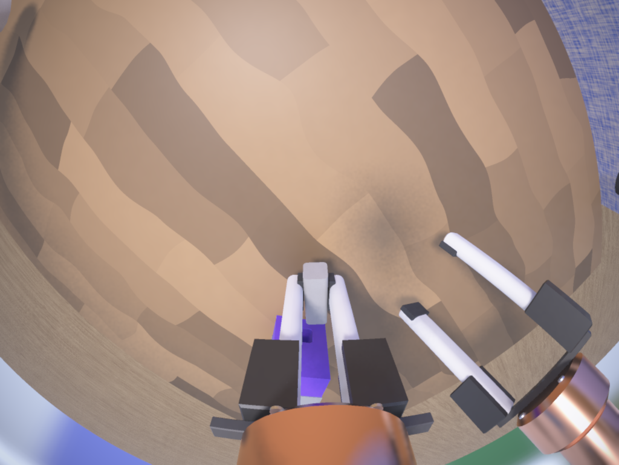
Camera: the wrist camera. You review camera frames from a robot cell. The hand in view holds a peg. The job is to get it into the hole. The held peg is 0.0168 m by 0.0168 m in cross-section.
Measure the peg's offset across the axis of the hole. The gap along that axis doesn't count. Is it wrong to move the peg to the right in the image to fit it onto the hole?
Yes
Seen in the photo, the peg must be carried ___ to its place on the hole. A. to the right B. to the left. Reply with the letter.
B
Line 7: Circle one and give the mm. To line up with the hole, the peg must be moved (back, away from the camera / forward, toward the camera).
Back, away from the camera, 7 mm
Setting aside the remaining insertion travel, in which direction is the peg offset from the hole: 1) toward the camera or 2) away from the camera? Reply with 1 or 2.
1
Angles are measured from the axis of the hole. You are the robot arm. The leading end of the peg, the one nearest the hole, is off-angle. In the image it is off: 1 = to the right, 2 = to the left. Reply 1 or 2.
1
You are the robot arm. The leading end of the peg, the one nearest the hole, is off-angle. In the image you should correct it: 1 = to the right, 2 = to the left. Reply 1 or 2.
2
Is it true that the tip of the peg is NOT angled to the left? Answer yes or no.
yes
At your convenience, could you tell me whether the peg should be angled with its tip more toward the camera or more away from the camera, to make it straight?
Toward
